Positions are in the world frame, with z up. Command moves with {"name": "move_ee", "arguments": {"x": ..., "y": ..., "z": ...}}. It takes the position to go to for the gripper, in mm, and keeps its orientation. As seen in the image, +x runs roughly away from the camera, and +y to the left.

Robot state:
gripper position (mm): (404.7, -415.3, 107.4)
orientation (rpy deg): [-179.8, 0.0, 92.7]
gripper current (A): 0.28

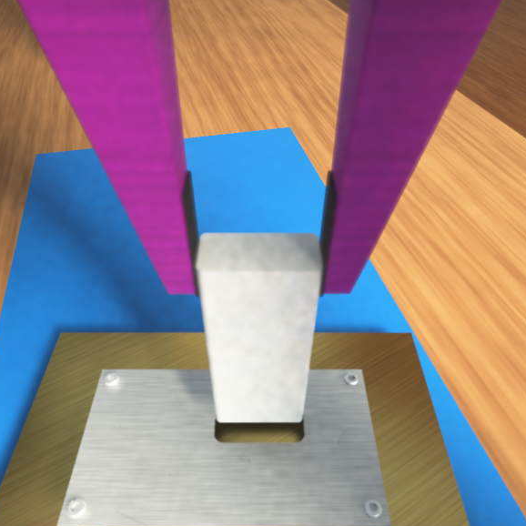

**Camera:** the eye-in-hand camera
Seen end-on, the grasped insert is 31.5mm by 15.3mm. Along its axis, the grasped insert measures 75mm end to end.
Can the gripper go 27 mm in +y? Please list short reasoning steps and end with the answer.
Now at (404.7, -415.3, 107.4)
Move by (0.0, 27.0, 0.0)
x: 404.7 + 0.0 = 404.7
y: -415.3 + 27.0 = -388.3
z: 107.4 + 0.0 = 107.4
Answer: {"name": "move_ee", "arguments": {"x": 404.7, "y": -388.3, "z": 107.4}}
